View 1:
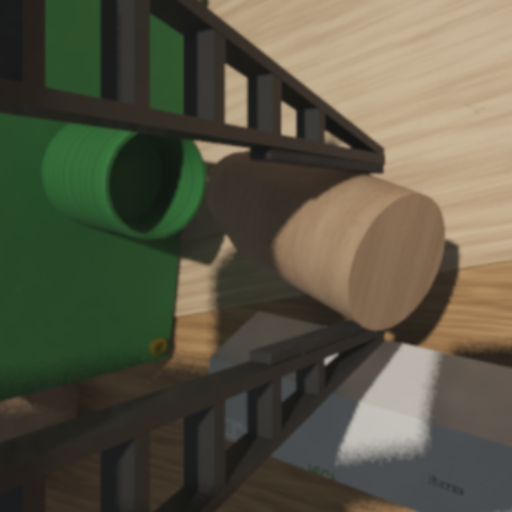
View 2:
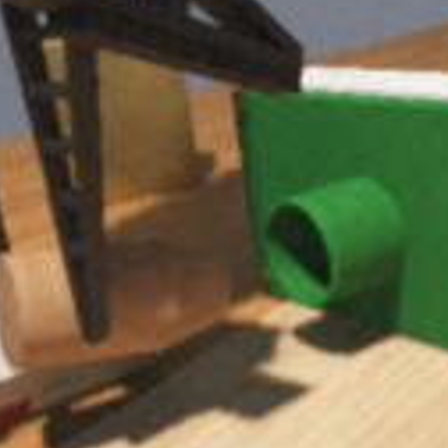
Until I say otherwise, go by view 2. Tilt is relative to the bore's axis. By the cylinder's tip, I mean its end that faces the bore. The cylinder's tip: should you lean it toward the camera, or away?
away

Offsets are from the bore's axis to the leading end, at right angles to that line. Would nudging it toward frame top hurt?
No

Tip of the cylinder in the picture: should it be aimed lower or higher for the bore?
higher

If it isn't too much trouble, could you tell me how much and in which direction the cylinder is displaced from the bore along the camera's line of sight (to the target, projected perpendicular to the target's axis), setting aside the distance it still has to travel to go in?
2 mm toward the camera

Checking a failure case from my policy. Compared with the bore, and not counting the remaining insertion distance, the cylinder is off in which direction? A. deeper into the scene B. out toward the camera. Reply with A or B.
B

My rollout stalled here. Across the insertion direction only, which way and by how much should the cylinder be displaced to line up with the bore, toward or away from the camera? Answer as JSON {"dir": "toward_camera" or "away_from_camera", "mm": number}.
{"dir": "away_from_camera", "mm": 2}
